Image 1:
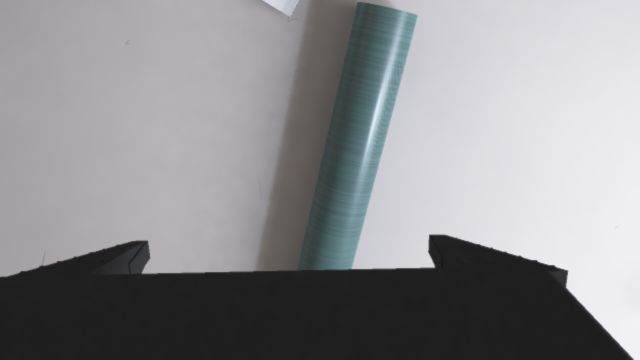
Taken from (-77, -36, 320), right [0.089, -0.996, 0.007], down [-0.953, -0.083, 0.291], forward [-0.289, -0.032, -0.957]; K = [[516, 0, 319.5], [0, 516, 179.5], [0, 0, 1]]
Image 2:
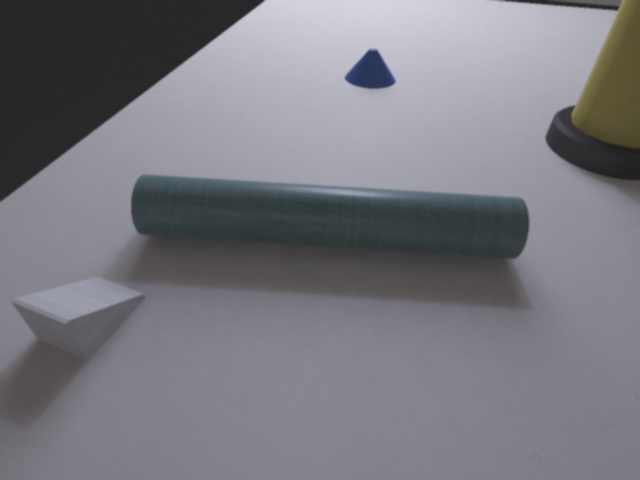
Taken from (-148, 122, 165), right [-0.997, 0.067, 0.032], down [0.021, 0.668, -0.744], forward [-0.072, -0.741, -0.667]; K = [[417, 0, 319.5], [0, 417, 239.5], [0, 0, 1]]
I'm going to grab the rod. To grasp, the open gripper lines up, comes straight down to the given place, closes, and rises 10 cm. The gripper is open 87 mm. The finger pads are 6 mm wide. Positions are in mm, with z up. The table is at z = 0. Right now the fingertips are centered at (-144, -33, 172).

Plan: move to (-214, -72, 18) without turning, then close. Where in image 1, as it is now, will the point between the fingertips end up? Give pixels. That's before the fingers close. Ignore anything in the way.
(354, 251)

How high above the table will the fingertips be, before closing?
18 mm

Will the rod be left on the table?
No
